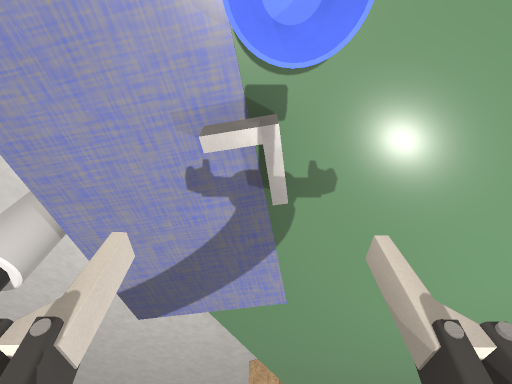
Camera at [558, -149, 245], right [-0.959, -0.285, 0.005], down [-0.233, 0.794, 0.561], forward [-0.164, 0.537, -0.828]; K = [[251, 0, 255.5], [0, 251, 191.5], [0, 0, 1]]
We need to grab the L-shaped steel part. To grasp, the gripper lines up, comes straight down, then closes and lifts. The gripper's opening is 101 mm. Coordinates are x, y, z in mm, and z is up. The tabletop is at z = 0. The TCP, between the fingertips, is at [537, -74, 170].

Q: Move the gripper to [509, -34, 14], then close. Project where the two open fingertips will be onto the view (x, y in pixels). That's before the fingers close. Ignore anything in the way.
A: [219, 165] and [316, 167]

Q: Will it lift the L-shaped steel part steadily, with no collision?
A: Yes
